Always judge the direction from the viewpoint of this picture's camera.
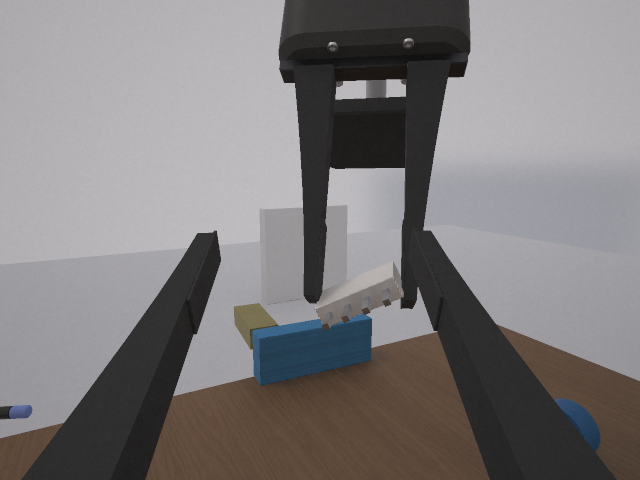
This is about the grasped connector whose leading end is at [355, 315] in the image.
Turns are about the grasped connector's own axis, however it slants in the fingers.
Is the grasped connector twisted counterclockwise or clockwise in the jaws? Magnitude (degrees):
Counterclockwise, 26°
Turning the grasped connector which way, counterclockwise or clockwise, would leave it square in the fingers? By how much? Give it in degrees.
Clockwise, 26°
